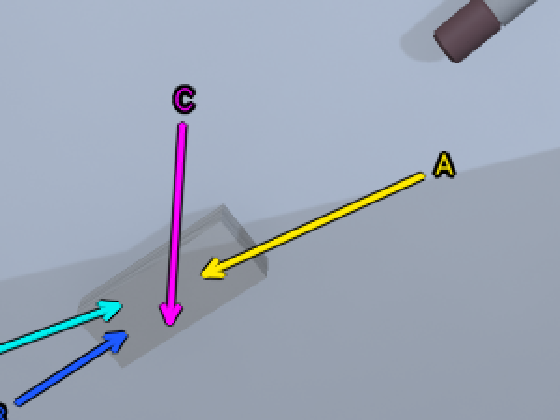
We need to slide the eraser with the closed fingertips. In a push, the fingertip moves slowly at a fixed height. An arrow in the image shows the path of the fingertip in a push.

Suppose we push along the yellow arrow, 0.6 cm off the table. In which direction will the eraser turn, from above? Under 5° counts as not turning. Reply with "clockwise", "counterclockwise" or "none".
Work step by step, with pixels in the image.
The push goes from [421, 176] to [205, 274].
In the image, it goes mostly left.
The center of mass is at [171, 288].
The push's line passes through the center of mass.
Pushing left, through the center of mass, slides it with almost no turn.
Answer: none
